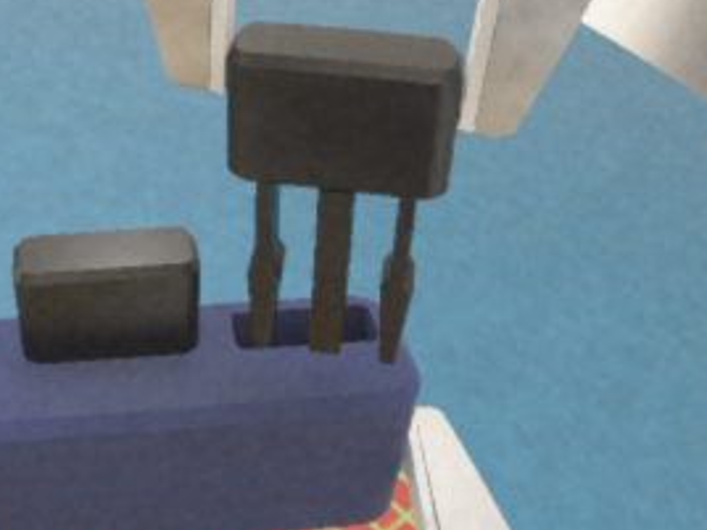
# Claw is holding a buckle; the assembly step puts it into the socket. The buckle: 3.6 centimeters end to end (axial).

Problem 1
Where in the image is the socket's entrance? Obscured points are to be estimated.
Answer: (304, 326)
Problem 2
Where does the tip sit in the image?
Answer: (326, 337)
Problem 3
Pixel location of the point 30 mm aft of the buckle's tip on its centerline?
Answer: (343, 102)
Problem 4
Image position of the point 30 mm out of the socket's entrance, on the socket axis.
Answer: (326, 119)
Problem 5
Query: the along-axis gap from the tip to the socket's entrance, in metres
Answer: 0.008 m
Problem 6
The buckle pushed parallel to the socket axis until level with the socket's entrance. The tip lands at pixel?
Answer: (319, 386)
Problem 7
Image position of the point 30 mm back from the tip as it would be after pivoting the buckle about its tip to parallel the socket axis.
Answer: (355, 101)
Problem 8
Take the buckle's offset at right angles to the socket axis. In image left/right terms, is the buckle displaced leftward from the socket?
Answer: No
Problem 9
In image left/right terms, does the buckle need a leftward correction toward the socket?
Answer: Yes
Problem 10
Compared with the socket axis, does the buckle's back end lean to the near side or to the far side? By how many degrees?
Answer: Near side, 1 degree
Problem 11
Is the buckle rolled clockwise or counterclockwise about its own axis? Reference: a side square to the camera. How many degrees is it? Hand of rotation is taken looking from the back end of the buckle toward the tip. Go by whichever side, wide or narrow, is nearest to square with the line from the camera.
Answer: Clockwise, 3 degrees
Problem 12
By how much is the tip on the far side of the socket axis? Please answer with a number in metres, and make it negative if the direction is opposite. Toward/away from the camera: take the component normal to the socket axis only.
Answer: -0.011
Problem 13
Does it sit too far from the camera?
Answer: No.
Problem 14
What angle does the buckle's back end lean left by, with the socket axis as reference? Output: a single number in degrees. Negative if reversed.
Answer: +2
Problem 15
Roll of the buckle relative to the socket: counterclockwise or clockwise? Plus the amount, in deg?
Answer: Clockwise, 19 degrees
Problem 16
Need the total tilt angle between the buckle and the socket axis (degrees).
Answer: 2 degrees
